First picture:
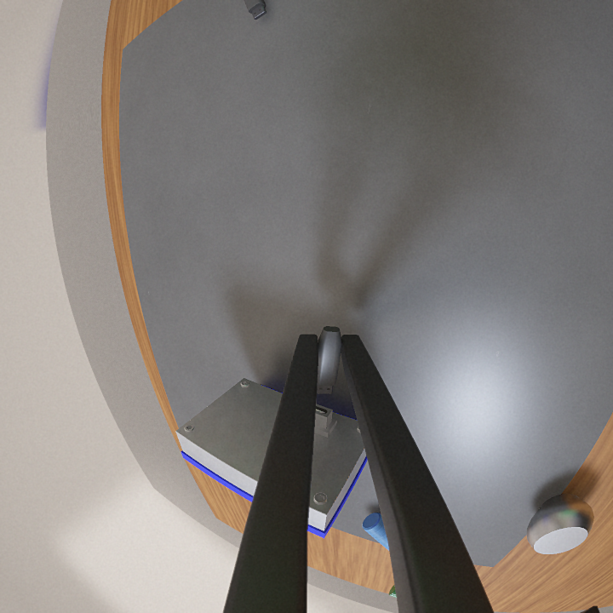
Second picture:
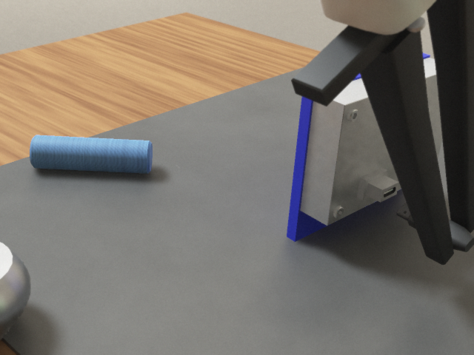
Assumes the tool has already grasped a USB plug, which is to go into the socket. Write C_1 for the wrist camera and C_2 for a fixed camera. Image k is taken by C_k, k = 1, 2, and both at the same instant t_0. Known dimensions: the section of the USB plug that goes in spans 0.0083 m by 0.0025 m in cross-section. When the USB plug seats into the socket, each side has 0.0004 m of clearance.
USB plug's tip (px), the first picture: (323, 392)
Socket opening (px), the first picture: (318, 409)
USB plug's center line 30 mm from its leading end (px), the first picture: (330, 338)
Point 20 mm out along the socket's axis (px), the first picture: (320, 376)
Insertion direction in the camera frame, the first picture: [-0.02, 0.92, 0.39]
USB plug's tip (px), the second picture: (402, 208)
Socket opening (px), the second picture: (389, 192)
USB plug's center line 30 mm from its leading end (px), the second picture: (460, 239)
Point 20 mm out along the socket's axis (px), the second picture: (428, 210)
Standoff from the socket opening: 7.7 mm
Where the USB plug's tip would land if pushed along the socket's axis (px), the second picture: (387, 200)
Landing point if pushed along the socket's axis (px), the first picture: (323, 404)
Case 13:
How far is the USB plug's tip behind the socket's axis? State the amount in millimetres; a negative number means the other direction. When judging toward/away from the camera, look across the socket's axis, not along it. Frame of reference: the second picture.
2.3
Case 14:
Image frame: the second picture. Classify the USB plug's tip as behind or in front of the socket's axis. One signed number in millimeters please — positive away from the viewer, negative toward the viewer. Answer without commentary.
2.3
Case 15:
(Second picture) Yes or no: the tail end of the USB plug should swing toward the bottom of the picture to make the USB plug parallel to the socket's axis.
No
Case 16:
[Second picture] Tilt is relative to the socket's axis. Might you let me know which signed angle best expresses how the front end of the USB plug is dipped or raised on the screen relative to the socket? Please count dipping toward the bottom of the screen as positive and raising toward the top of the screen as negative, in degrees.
-2°
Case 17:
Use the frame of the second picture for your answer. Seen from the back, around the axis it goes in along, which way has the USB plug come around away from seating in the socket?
Counterclockwise
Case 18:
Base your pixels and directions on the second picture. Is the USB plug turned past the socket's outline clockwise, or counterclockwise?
counterclockwise
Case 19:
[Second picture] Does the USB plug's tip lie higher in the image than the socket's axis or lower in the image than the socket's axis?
Lower
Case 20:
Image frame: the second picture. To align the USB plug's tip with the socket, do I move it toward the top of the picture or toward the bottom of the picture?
Up
